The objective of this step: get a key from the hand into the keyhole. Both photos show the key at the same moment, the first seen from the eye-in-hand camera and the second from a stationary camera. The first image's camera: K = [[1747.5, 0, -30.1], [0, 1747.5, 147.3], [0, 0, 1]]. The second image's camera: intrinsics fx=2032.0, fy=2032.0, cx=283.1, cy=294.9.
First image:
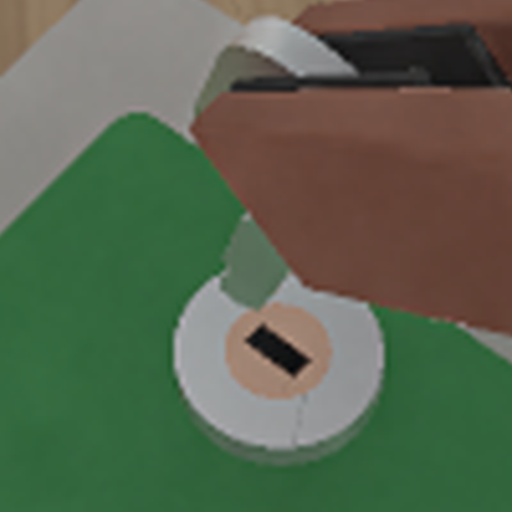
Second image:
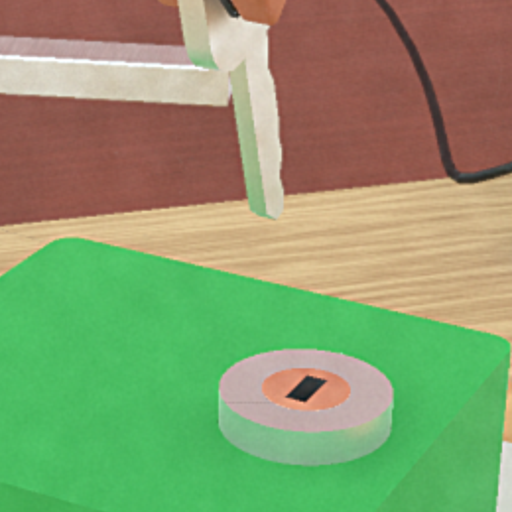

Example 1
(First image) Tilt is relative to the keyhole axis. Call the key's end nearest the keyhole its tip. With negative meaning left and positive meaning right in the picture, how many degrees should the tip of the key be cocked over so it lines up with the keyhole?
12°
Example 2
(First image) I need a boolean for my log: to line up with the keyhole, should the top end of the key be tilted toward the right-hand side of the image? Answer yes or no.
no
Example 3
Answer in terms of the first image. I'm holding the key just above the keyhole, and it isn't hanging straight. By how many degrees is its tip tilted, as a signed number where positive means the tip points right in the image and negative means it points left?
-12°
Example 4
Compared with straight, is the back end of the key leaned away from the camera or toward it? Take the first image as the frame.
Toward the camera
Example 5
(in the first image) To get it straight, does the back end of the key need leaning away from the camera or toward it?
Away from the camera
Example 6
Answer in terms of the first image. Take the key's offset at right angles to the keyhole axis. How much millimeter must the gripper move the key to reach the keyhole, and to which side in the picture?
4.6 mm to the right
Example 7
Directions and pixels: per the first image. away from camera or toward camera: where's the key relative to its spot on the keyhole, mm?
toward camera, 5.0 mm
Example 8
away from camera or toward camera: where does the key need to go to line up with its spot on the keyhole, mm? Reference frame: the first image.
away from camera, 5.0 mm
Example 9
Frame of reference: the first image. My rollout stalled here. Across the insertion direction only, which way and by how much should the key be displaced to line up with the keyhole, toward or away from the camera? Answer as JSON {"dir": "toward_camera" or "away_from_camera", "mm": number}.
{"dir": "away_from_camera", "mm": 5.0}
